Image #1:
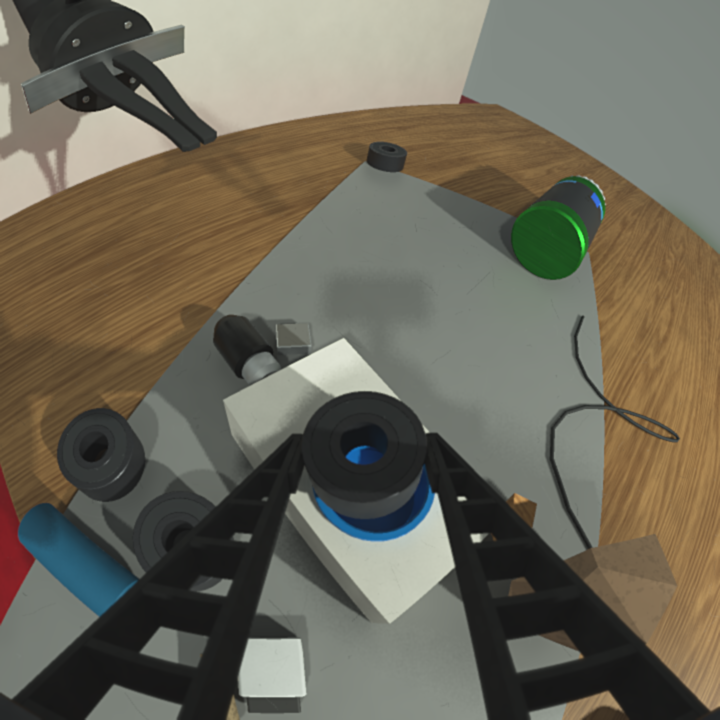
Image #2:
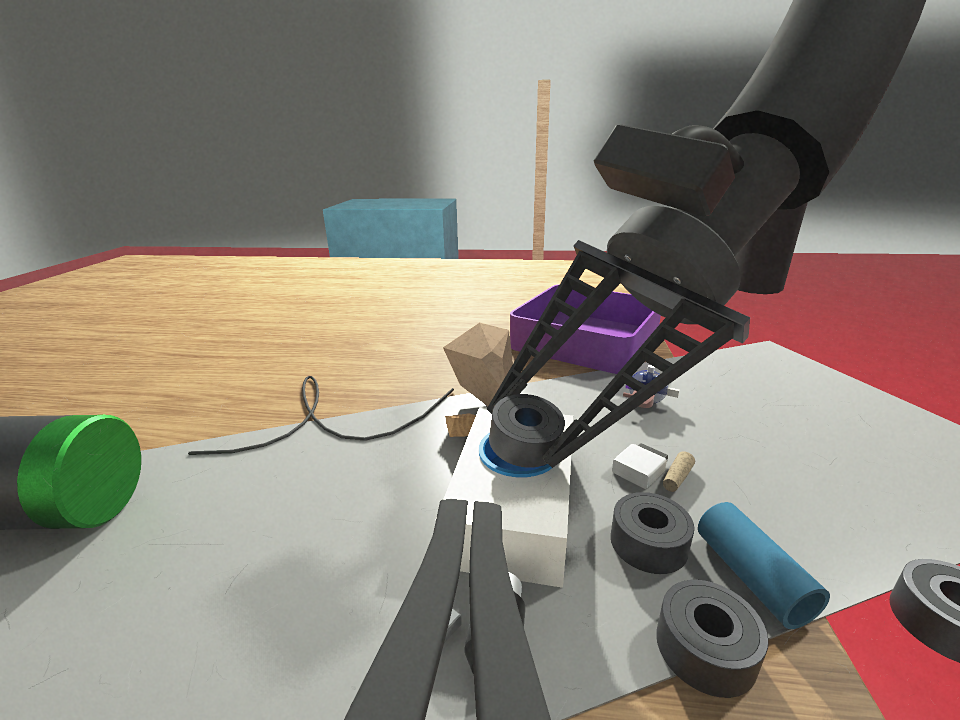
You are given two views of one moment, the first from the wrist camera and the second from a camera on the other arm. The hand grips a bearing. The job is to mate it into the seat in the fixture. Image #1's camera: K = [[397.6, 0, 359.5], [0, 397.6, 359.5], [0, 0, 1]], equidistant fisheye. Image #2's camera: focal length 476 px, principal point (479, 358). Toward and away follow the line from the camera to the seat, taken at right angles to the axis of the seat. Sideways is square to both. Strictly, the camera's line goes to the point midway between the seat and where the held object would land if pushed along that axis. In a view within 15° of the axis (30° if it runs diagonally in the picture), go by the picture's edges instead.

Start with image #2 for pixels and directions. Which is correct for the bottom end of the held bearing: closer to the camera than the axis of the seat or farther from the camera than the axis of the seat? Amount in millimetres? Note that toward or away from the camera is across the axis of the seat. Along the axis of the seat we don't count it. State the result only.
5.5 mm closer

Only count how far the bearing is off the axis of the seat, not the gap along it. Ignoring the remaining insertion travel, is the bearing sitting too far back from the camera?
No.

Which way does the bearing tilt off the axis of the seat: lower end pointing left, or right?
Left

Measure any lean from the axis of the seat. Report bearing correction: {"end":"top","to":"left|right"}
{"end":"top","to":"left"}

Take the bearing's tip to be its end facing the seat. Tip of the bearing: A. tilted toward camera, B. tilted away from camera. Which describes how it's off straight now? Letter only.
B

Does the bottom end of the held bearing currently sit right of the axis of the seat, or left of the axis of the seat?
Right

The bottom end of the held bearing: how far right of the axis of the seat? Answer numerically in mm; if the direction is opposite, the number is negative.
2.9
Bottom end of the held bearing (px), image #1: (365, 465)
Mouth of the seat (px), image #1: (375, 479)
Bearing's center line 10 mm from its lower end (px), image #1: (364, 453)
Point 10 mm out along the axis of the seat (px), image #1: (381, 469)
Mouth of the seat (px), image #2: (519, 448)
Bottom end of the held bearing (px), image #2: (524, 440)
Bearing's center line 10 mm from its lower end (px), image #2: (526, 428)
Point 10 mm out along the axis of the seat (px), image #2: (519, 434)
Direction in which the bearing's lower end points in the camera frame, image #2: [-0.09, 0.82, 0.57]
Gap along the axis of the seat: 9.4 mm
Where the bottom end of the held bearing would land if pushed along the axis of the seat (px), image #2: (523, 453)
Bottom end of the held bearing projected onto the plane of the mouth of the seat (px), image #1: (360, 473)

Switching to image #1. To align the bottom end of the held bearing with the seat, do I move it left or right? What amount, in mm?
6.1 mm right
